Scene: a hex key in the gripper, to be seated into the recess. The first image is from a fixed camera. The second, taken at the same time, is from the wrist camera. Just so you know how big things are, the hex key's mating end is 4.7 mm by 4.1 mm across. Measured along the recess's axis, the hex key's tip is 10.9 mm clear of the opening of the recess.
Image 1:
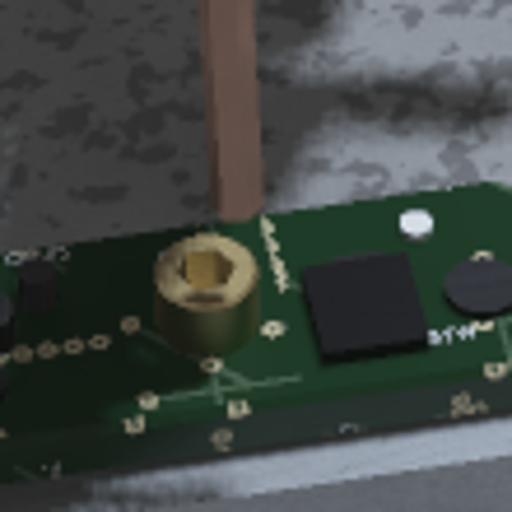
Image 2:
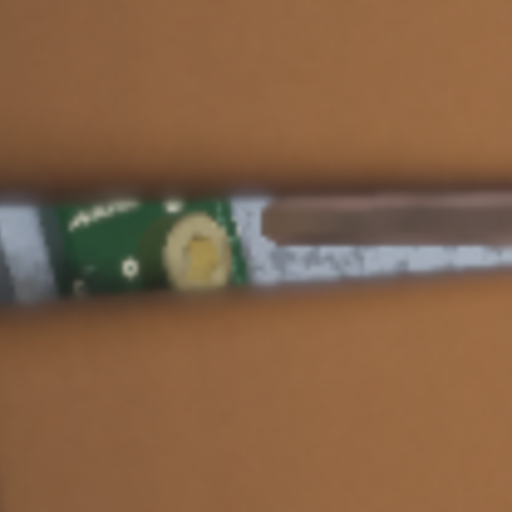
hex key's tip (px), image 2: (274, 221)

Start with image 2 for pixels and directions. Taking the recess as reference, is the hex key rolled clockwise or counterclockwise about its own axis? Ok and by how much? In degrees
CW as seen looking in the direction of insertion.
Unclear from this view: somewhere between 37.0° clockwise and 8.0° clockwise. A closer look or another angle would help.
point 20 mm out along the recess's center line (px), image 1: (201, 111)
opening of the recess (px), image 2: (200, 258)
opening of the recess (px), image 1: (206, 269)
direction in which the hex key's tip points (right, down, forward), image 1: [0.07, 0.70, 0.71]
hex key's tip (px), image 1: (238, 207)
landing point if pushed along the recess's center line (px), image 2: (217, 226)
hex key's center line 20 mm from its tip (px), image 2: (385, 220)

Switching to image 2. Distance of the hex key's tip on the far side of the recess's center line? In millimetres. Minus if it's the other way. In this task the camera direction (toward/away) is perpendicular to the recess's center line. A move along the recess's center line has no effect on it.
3

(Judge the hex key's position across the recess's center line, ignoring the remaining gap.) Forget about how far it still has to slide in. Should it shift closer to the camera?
Yes

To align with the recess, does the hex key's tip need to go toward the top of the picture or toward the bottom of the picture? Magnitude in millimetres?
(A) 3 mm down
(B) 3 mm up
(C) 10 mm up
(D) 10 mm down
A

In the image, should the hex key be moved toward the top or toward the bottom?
Bottom
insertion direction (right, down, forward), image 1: [0.03, 0.63, 0.77]
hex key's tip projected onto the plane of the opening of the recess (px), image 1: (239, 291)
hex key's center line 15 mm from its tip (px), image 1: (229, 75)

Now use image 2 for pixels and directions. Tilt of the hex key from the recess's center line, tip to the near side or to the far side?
far side
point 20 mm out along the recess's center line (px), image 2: (310, 251)

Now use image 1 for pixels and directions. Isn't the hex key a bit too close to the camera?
Yes

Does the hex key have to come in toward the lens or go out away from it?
out
